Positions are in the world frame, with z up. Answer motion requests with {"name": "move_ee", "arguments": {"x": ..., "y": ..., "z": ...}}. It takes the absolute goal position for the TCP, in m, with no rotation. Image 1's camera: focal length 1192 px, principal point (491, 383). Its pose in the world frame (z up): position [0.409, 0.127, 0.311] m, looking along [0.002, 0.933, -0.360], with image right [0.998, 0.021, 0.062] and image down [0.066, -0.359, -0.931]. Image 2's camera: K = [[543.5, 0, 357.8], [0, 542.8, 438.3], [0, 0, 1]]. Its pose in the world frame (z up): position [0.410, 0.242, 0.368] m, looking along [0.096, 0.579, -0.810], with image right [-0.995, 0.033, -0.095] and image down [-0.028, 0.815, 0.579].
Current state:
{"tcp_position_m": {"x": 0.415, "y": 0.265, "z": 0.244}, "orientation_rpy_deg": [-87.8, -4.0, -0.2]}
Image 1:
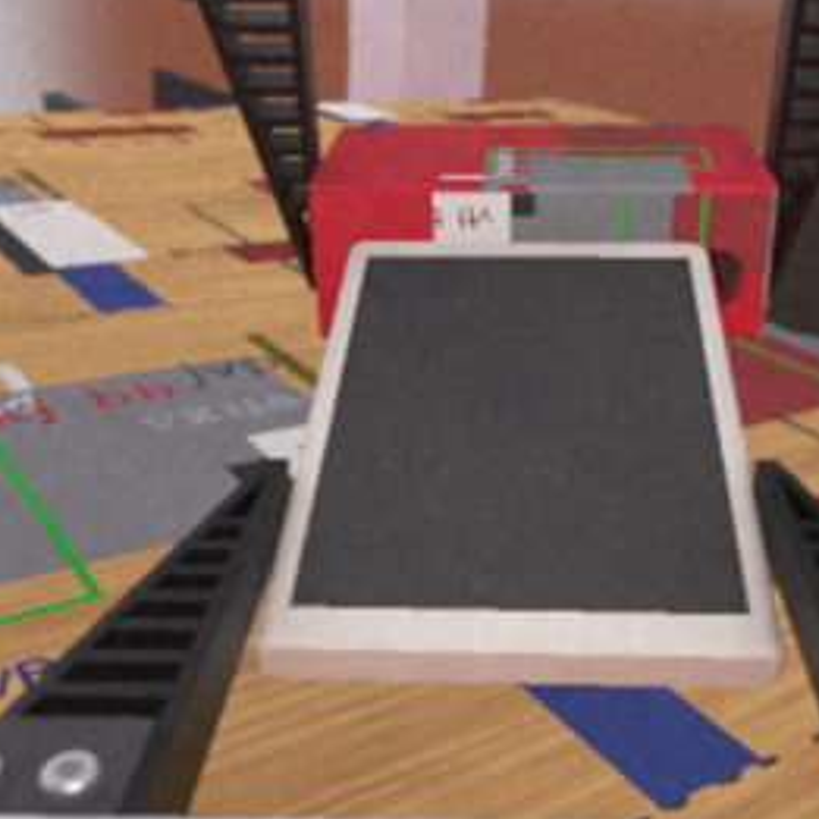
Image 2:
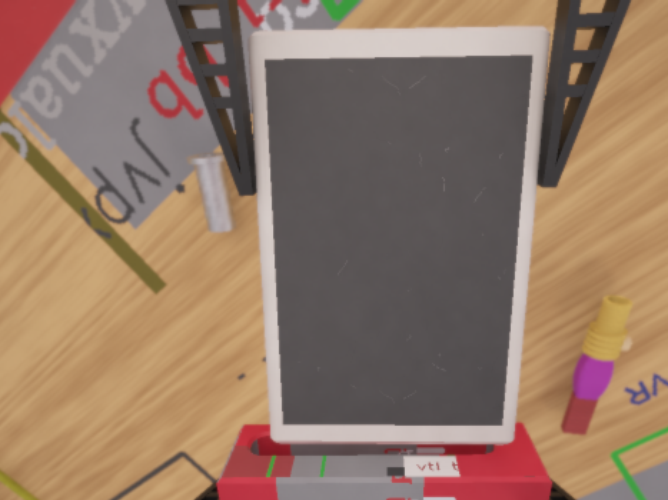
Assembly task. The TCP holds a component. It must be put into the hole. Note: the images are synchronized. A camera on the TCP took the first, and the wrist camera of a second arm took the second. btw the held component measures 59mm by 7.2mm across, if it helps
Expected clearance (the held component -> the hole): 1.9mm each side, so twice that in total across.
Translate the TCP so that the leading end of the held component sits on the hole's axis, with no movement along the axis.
{"name": "move_ee", "arguments": {"x": 0.420, "y": 0.265, "z": 0.239}}
